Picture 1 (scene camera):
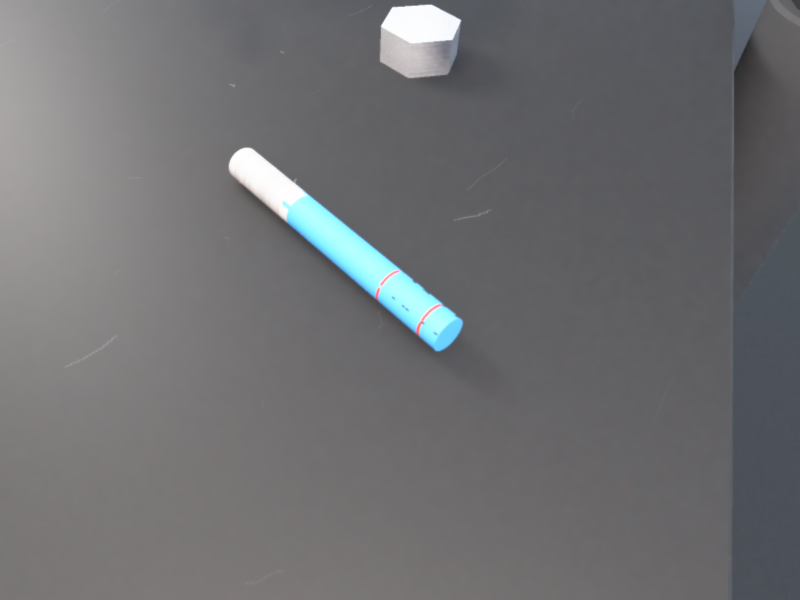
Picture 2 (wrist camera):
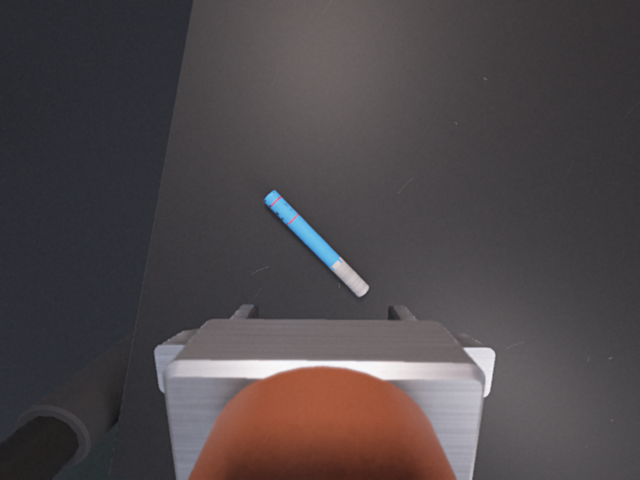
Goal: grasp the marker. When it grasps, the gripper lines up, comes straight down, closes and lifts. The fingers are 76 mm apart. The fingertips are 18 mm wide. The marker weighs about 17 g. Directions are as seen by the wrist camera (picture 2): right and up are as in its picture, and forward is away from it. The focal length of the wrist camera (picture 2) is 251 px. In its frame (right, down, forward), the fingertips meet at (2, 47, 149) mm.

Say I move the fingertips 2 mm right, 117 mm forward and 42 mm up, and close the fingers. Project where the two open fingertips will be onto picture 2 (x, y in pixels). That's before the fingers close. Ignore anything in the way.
(287, 244) and (359, 244)

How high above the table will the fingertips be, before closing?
2 mm

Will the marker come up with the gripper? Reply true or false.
true

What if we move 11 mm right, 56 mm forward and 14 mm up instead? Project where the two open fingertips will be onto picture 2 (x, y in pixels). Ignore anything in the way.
(289, 279) and (382, 279)

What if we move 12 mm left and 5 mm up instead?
(239, 310) and (367, 311)
